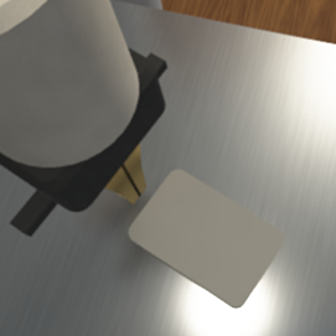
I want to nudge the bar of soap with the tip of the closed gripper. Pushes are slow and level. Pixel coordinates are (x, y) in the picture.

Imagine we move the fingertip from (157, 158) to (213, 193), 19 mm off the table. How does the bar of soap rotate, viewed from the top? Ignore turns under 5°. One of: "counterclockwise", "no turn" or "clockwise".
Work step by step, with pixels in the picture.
In the picture, it goes mostly right.
The center of mass is at (207, 239).
The push's line passes above the center of mass.
Pushing right, above the center of mass, turns it clockwise.
Answer: clockwise
